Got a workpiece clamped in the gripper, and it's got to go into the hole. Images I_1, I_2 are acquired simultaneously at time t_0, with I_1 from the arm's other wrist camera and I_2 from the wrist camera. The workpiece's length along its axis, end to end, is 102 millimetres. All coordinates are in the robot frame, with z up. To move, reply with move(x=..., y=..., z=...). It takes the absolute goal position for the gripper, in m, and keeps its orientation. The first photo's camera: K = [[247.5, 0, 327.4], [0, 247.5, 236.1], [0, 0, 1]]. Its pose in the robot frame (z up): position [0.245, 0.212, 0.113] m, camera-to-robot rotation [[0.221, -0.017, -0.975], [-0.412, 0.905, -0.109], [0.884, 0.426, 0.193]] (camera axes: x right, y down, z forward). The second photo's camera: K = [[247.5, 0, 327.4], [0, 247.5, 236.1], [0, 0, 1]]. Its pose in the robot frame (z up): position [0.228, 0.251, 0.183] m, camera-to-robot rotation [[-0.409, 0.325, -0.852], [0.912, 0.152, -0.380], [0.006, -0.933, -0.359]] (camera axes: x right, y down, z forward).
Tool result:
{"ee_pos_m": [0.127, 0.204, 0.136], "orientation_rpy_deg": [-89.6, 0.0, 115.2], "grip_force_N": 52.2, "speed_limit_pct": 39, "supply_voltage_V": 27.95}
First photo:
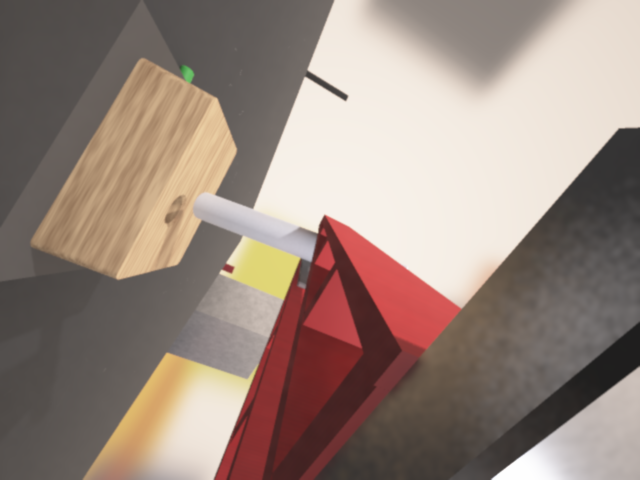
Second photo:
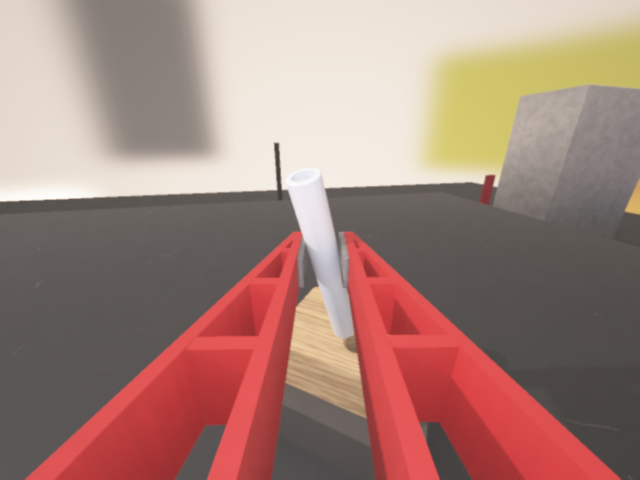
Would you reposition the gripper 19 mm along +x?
move(x=0.146, y=0.204, z=0.136)
